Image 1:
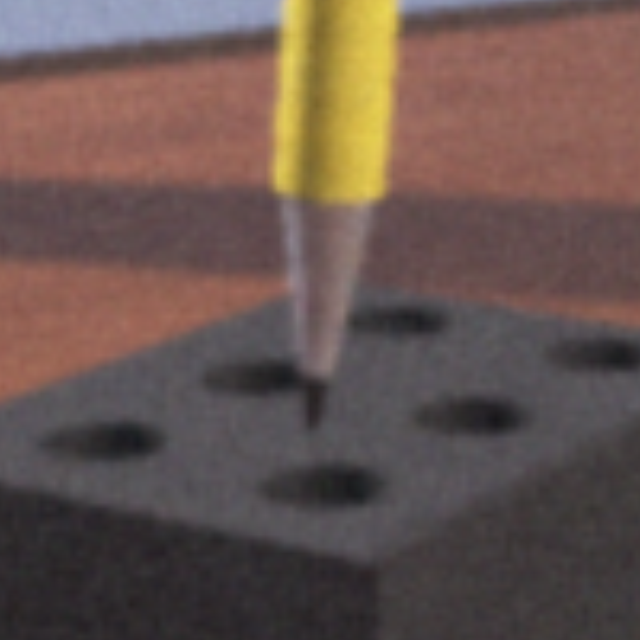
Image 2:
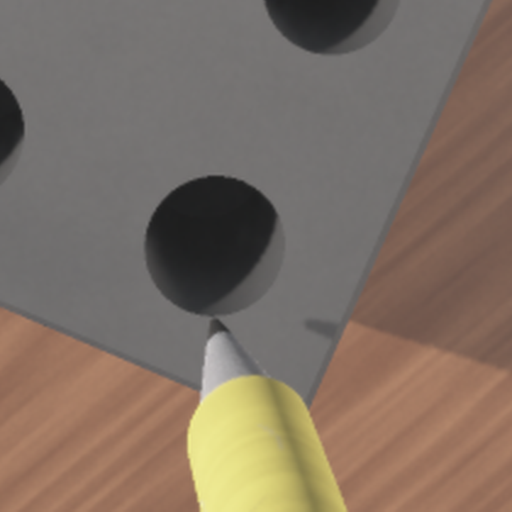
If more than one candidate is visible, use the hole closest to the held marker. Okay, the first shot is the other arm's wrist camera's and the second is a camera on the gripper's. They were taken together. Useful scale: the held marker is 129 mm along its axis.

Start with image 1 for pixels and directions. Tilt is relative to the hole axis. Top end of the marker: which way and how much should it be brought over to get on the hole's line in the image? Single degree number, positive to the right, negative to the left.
-5°

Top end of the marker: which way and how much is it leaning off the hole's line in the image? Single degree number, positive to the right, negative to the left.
5°

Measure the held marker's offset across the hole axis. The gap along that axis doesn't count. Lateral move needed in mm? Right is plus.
1.3 mm

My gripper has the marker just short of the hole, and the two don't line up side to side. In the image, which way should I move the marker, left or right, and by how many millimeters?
Right, 1.3 mm

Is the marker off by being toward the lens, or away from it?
Toward the lens, 5.5 mm.

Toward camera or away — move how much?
5.5 mm away from the camera.
